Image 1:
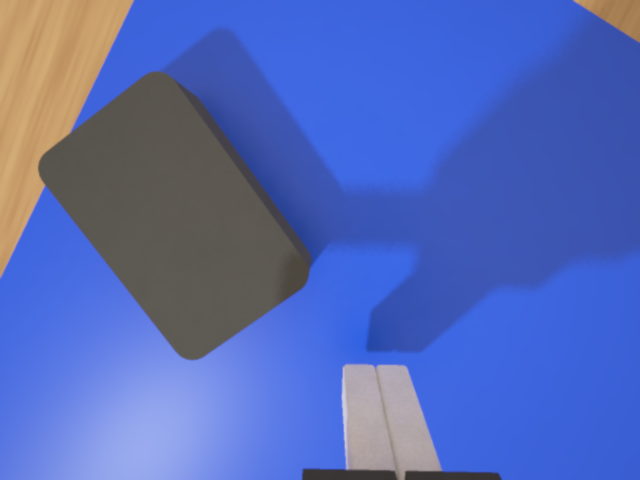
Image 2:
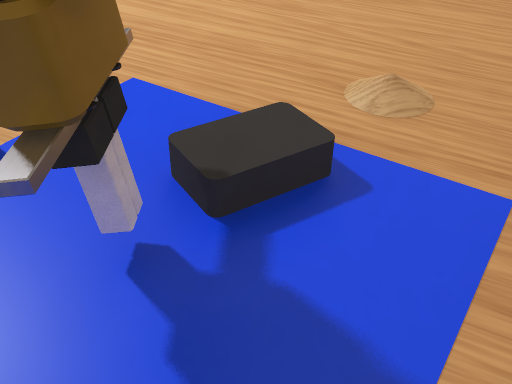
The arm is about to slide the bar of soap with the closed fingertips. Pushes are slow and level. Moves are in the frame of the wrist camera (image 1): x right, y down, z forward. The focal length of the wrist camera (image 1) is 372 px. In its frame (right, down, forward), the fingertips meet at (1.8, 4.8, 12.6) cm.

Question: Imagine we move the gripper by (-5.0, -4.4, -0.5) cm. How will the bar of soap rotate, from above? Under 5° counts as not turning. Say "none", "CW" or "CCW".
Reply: none

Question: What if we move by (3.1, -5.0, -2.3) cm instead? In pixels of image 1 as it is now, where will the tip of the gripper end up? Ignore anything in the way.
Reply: (498, 234)

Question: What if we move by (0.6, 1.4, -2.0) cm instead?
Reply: (406, 456)
